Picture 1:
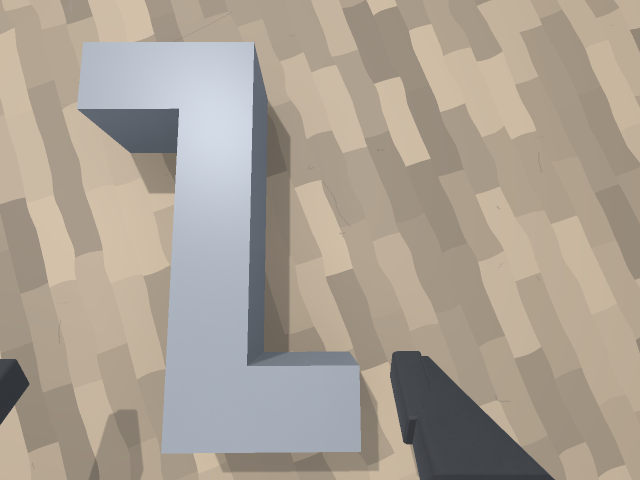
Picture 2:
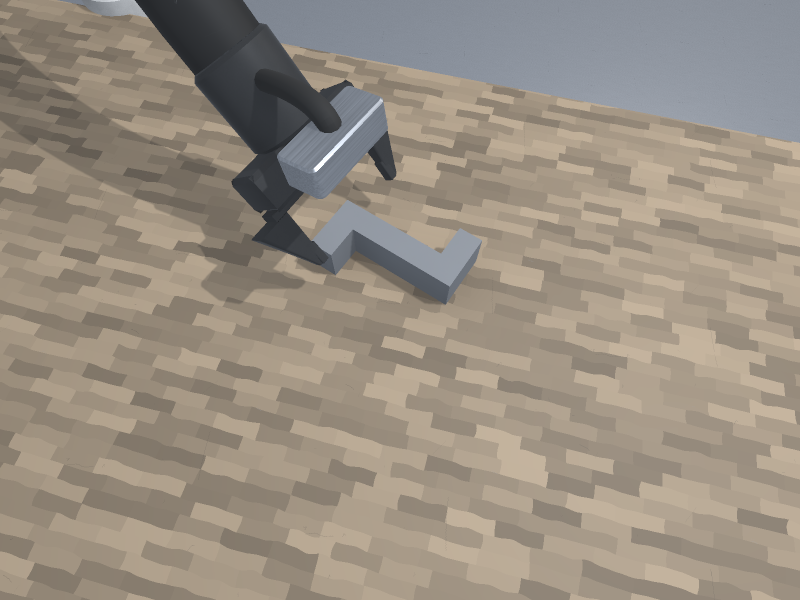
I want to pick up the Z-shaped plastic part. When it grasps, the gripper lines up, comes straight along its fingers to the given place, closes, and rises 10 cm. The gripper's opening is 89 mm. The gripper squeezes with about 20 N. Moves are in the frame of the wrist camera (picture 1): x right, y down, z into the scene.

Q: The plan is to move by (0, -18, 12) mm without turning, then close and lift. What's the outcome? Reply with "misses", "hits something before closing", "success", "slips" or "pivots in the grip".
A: success
